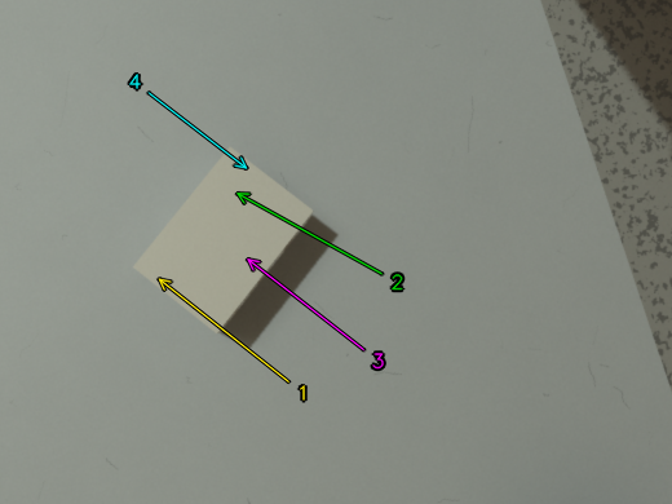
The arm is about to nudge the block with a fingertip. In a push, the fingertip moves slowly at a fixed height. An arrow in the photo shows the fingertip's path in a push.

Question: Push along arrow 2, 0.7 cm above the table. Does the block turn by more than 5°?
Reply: Yes

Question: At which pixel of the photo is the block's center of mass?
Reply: (224, 242)

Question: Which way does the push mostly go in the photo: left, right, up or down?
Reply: left

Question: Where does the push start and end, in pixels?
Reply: From (381, 273) to (237, 193)
